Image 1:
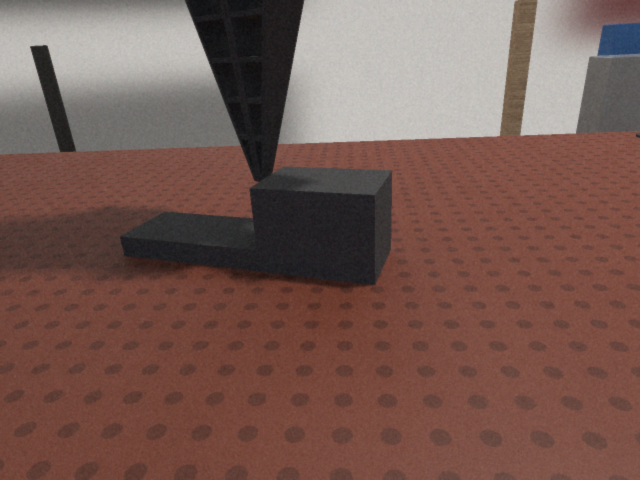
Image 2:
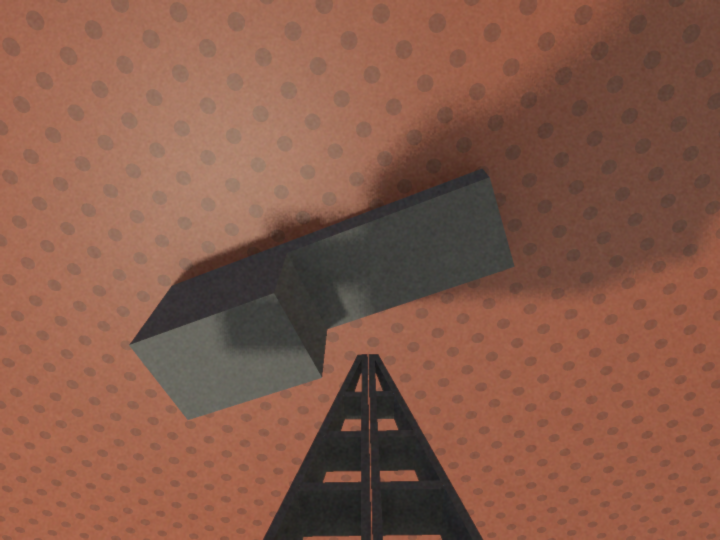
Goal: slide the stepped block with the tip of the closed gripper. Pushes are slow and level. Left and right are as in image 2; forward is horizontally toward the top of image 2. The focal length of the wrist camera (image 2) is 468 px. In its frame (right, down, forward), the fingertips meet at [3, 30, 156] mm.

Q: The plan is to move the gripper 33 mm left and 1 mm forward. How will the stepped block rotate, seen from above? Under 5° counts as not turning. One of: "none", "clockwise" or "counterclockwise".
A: clockwise

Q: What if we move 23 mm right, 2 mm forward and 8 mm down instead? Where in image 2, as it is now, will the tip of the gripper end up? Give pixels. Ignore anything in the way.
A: [432, 340]

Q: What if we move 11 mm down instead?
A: [367, 339]

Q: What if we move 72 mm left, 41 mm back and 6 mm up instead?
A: [170, 460]

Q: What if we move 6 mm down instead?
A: [367, 347]

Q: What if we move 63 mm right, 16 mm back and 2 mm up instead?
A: [550, 399]

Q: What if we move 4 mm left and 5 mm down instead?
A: [356, 350]
